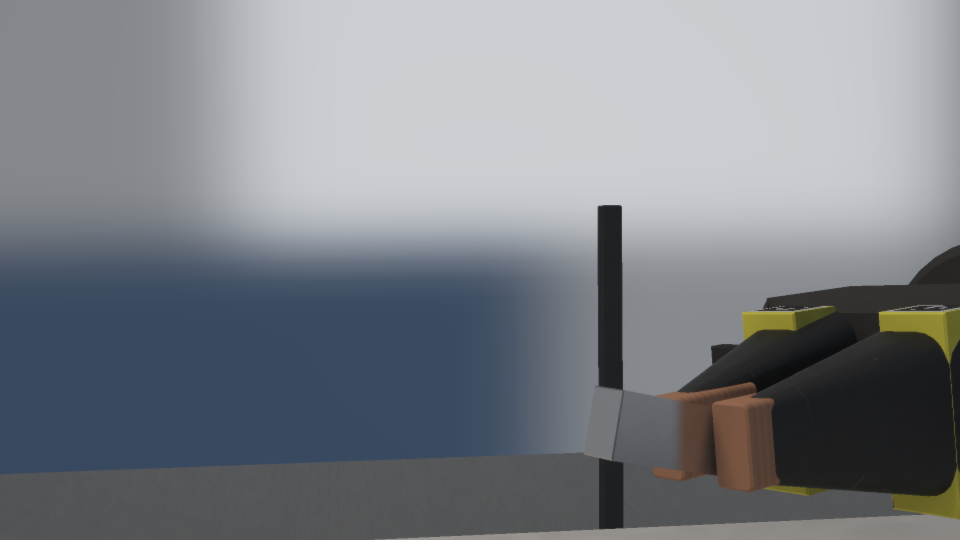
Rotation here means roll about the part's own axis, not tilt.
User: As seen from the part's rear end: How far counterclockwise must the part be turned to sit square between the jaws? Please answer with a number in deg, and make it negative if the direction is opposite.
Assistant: -3
